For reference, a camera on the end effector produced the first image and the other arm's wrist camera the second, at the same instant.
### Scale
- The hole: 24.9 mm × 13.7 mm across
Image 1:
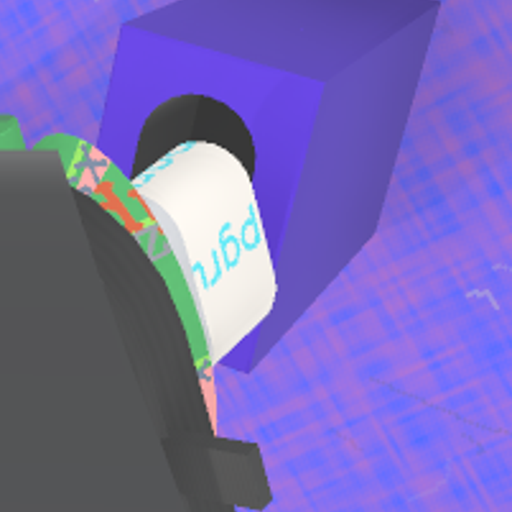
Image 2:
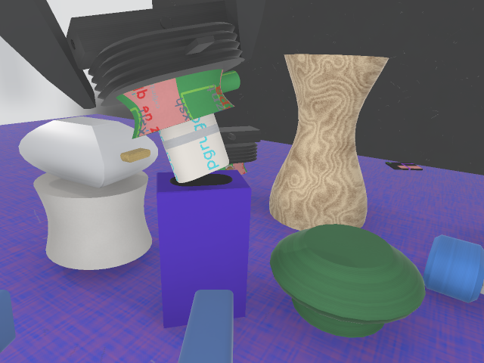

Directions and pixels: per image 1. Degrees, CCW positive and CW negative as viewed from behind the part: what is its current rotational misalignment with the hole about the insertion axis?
22°
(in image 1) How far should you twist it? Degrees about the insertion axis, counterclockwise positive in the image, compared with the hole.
-22
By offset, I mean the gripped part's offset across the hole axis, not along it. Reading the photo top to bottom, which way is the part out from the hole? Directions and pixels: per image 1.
Toward the bottom
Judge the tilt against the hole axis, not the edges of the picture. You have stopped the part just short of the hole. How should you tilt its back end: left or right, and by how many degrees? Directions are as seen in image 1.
Right, 14°
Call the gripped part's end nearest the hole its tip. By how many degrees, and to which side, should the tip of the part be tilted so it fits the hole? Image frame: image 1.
14° to the left
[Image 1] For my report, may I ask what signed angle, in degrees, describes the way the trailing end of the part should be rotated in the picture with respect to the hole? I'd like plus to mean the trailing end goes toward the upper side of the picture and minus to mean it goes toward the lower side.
+15°
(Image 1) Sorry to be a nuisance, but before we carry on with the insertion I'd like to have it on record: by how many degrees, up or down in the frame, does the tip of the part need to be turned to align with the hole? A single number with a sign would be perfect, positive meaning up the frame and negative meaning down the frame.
-15°
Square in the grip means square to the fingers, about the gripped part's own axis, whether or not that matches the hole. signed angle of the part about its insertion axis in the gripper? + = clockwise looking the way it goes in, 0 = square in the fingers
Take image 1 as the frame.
-22°
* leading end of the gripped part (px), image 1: (224, 229)
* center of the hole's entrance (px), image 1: (184, 202)
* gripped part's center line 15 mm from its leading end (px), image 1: (143, 298)
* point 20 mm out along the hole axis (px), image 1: (116, 252)
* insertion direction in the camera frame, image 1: [0.45, -0.28, 0.85]
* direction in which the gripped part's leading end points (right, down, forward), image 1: [0.64, -0.47, 0.61]
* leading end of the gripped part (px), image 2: (204, 172)
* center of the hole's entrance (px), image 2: (201, 179)
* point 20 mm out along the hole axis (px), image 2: (201, 129)
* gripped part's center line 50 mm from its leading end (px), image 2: (157, 36)
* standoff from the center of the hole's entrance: 4.9 mm
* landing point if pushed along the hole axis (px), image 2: (204, 185)
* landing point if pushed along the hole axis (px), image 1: (238, 217)
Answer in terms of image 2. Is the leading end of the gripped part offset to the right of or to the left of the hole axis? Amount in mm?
right, 1.1 mm
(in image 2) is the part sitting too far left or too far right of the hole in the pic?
too far right
